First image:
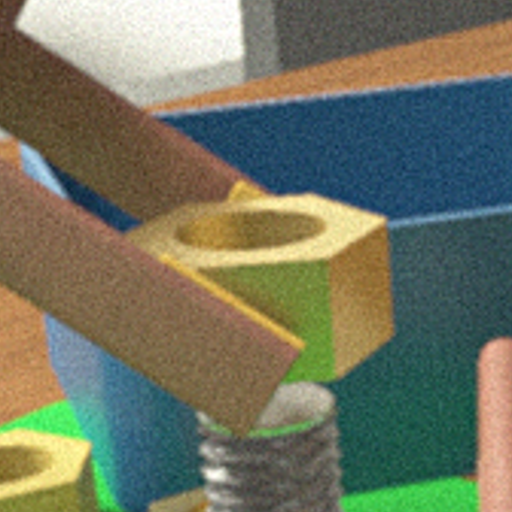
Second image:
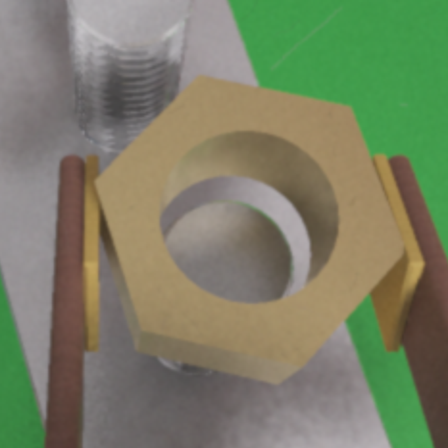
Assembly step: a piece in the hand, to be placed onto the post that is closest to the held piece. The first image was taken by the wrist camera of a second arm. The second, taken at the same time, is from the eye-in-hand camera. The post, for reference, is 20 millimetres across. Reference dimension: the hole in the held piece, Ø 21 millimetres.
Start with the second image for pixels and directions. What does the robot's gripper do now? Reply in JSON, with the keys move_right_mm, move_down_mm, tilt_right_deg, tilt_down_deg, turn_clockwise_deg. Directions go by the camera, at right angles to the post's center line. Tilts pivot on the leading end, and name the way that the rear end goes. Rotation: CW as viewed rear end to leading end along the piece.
{"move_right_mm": 0.3, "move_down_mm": -0.1, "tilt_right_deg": 0, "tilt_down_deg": 0, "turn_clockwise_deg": 0}
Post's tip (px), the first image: (266, 402)
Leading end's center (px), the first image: (261, 347)
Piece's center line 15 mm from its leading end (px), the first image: (252, 244)
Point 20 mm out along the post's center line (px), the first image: (253, 266)
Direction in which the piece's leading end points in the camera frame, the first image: [0.04, 0.91, 0.41]
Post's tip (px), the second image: (226, 264)
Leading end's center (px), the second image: (231, 250)
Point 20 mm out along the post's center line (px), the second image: (245, 226)
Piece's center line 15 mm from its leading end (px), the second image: (246, 219)
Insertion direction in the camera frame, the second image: [0.00, 0.25, 0.97]
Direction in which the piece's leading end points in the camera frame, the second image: [0.00, 0.25, 0.97]
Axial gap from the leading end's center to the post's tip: 8 mm
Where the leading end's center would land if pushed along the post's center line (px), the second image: (224, 264)
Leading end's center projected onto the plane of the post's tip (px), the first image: (266, 401)
